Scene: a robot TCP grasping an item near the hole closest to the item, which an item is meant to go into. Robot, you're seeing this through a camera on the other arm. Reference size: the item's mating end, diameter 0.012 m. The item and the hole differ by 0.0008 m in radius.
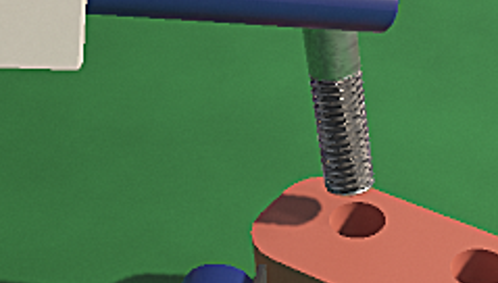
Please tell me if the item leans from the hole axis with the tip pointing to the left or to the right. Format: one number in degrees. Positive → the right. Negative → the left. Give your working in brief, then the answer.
Tip at [349, 185]
30 mm back along its center line: [334, 65]
If it were straight, that would be at [347, 74]
The difference has a component of 13.5 px to the left
At about 4.62 px/mm, that's 13.5 / 4.62 = 2.9 mm
Its upper end leans asin(2.9 / 30) = 6° that way, so its tip points to the right
Final answer: 6
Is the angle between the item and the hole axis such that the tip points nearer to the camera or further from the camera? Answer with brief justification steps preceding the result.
If it were straight, the item would be seen about 52° from end-on
It's seen about 61° from end-on
Its upper end leans 61 - 52 = 9° further from the camera, so its tip points nearer to the camera
Final answer: Nearer
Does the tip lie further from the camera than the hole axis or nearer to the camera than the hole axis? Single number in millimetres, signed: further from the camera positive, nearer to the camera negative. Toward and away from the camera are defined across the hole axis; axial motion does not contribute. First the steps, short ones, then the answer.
Tip at [349, 185], hole at [357, 219]
Gap along the axis ≈ 8.5 mm
Pushed straight in, it lands at [350, 212]
Its miss has a component of 7.2 px further from the camera
Scale that way ≈ 2.66 px/mm
Offset = 7.2 / 2.66 = 2.7 mm
Final answer: 2.7
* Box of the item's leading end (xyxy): [325, 173, 373, 197]
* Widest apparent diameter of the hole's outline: 56 px
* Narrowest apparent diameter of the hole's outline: 36 px
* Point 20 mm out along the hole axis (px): [356, 152]
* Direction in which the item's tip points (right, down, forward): [0.08, 0.80, 0.59]
